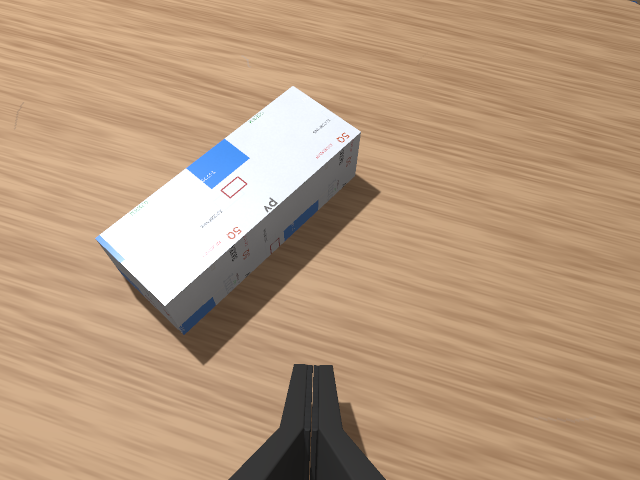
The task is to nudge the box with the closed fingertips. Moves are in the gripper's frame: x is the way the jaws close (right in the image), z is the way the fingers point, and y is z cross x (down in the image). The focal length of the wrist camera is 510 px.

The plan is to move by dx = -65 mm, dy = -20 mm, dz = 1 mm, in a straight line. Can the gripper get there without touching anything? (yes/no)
yes

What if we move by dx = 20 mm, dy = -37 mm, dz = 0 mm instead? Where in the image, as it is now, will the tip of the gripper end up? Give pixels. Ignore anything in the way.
[385, 284]
